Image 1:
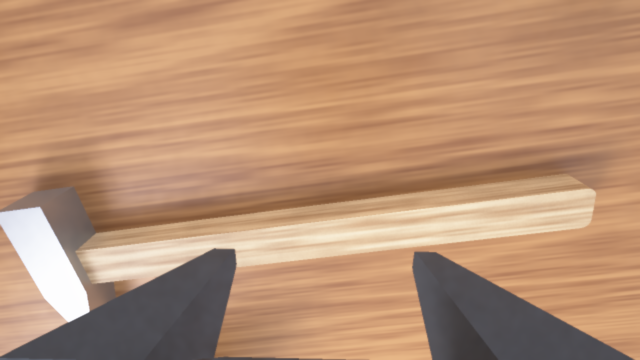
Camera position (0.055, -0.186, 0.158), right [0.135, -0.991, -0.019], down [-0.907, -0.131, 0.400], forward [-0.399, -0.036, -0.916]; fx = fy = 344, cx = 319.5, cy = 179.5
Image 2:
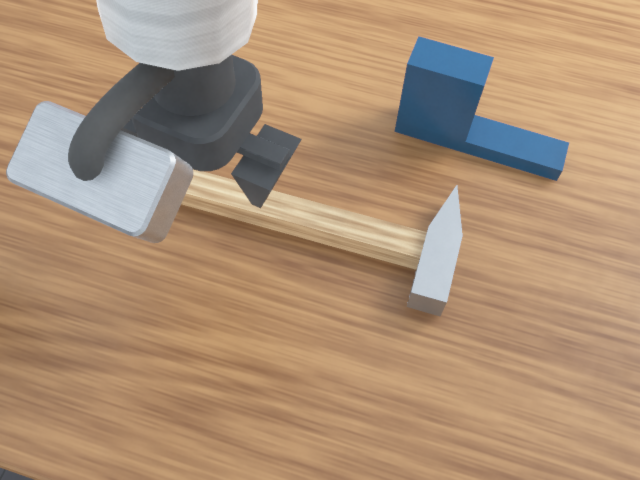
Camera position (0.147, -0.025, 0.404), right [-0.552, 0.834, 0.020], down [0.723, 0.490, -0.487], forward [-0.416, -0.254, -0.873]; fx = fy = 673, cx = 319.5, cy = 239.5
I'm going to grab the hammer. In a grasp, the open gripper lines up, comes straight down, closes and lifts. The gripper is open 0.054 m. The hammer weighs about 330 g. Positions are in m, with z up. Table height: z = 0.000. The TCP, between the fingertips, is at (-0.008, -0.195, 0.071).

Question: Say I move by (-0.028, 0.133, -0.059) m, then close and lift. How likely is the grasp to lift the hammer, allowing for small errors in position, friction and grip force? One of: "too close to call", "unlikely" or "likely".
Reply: likely
